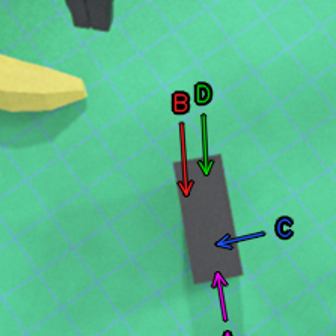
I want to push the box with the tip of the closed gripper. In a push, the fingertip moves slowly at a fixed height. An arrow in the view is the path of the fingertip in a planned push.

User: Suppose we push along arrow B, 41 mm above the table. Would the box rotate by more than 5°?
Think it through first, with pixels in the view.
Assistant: The push goes from (181, 123) to (186, 194).
In the view, it goes mostly down.
The center of mass is at (208, 223).
The push's line passes left of the center of mass.
Pushing down, left of the center of mass, turns it counterclockwise.
Answer: Yes.
